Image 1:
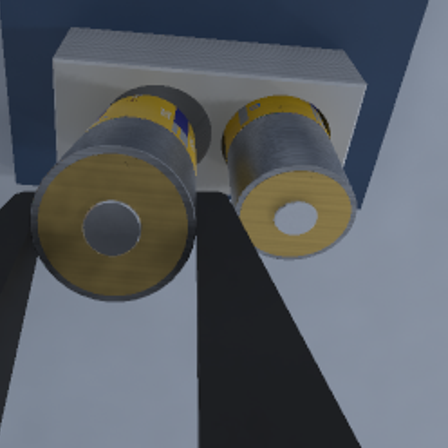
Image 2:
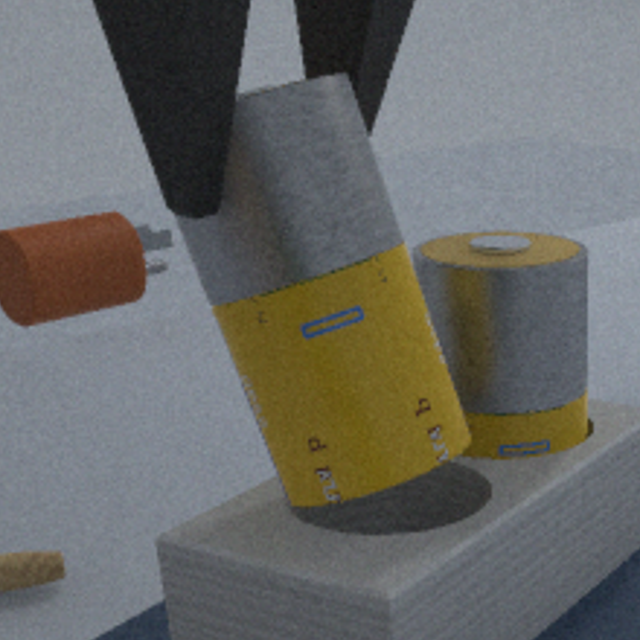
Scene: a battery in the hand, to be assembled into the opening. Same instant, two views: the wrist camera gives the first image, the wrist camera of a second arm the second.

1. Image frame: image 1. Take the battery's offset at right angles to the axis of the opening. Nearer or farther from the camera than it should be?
farther
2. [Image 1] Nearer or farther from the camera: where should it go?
nearer
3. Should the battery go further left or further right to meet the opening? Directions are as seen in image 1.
right
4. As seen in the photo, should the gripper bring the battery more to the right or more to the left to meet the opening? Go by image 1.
It should bring it more to the right.
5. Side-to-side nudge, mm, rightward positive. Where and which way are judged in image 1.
3.7 mm
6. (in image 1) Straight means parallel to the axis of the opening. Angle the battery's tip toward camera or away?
toward
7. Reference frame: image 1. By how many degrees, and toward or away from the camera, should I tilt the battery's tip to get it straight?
18 degrees, toward the camera.
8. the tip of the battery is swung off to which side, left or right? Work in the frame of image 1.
right
